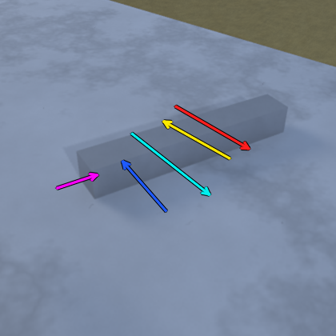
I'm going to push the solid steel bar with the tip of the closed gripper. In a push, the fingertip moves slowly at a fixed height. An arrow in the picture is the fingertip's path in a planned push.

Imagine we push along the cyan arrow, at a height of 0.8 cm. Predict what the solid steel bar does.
It slides, and turns counterclockwise by about 45° (seen from above).
